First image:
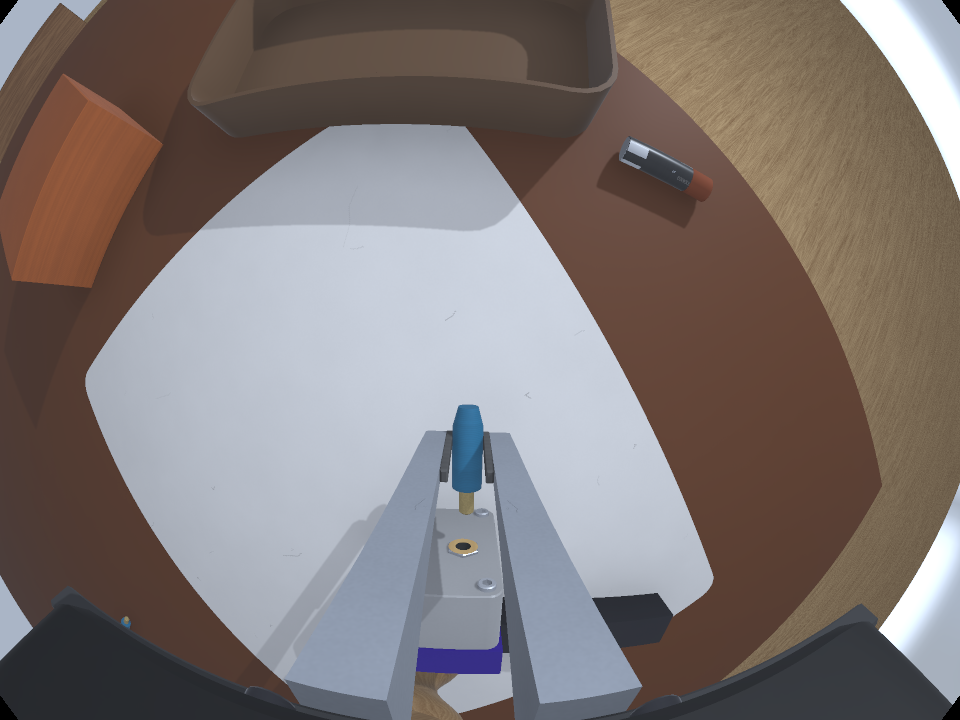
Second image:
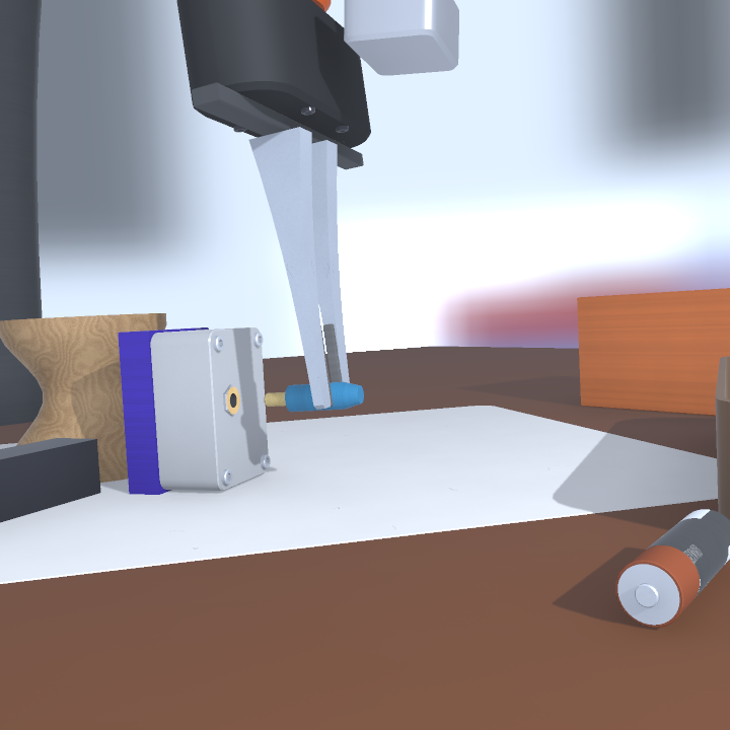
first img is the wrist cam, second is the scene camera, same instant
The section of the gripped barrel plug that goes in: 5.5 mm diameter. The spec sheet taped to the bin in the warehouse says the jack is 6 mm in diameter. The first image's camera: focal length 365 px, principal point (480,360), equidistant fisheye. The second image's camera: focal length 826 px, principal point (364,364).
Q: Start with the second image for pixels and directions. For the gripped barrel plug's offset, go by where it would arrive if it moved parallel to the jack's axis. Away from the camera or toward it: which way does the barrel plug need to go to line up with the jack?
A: away
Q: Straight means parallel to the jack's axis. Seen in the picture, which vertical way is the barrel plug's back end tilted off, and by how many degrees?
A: Up, 2.1°
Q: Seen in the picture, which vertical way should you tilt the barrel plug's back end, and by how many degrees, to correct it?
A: Down, 2.1°
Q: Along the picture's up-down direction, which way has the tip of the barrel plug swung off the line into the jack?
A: Downward
